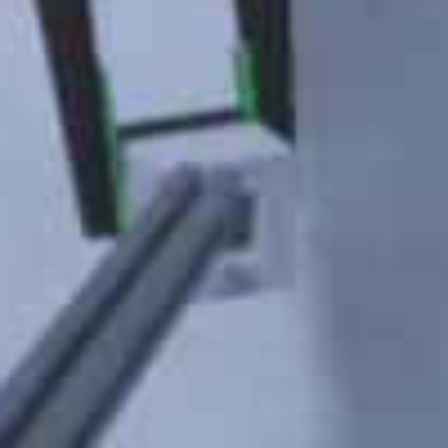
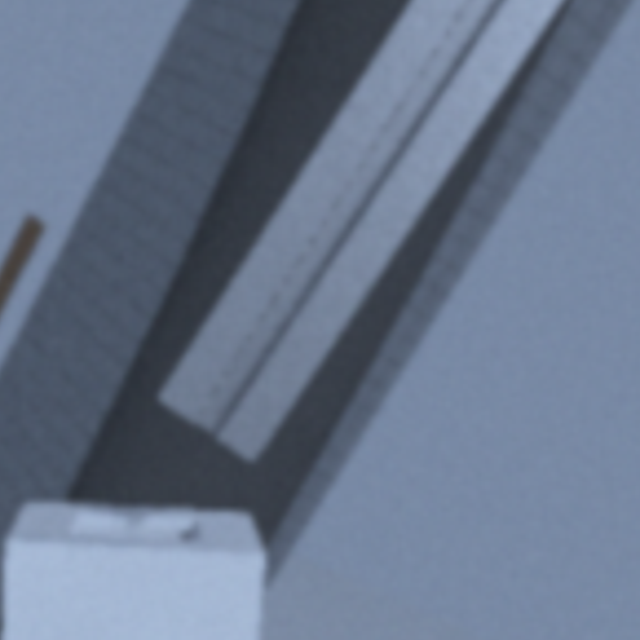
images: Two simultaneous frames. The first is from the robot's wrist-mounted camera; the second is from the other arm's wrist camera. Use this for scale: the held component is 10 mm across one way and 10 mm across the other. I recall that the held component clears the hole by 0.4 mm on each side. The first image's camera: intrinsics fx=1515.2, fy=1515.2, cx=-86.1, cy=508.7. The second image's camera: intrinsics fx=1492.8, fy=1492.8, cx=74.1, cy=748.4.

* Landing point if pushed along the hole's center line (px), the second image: (200, 547)
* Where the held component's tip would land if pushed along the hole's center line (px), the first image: (189, 178)
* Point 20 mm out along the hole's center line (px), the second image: (148, 319)
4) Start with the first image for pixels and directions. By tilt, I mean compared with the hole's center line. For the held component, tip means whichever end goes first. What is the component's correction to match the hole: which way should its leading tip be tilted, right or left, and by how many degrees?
Left, 29.5 degrees
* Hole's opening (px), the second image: (136, 526)
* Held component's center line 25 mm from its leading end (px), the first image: (168, 252)
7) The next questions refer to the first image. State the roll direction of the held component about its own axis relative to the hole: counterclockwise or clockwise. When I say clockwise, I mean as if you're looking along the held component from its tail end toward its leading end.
Clockwise
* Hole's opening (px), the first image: (227, 231)
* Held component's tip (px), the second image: (209, 429)
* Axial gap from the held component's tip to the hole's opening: 10.9 mm
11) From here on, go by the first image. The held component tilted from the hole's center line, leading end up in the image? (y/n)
Yes
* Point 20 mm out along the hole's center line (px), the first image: (265, 268)
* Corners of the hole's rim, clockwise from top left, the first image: (194, 205), (258, 195), (259, 257), (197, 267)
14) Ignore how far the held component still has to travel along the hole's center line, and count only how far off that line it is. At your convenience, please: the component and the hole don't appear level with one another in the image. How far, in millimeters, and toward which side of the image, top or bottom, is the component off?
Toward the top, 9.3 mm
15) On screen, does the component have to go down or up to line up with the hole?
Down
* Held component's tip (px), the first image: (208, 196)
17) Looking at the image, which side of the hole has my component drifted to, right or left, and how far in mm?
Left, 7.4 mm
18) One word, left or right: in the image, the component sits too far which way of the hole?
left
